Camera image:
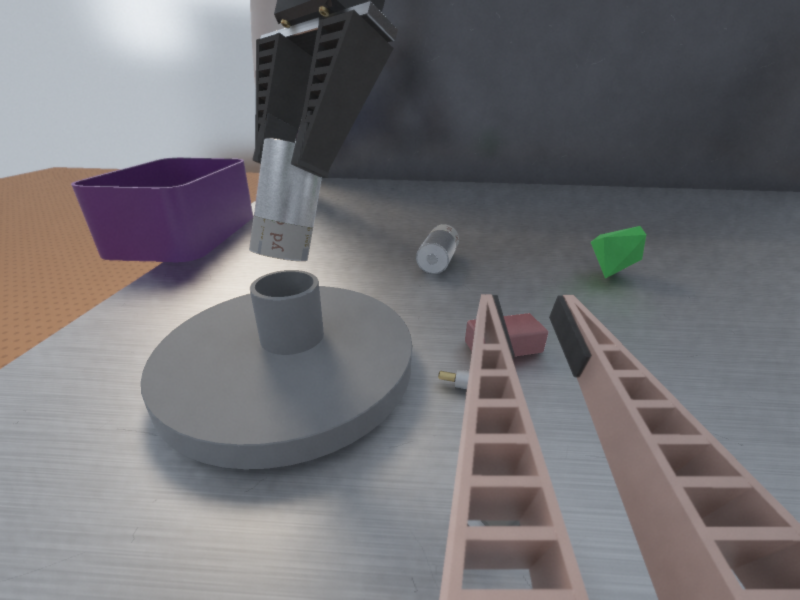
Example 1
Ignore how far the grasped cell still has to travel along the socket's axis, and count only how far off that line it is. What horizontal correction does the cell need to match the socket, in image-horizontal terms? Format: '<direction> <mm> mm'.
right 0.9 mm
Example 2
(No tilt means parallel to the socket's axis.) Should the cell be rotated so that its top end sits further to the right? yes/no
no
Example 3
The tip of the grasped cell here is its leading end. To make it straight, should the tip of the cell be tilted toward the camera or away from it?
The tip should be tilted 14° away from the camera.
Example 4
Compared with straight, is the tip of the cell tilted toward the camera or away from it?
The tip is tilted 14° toward the camera.
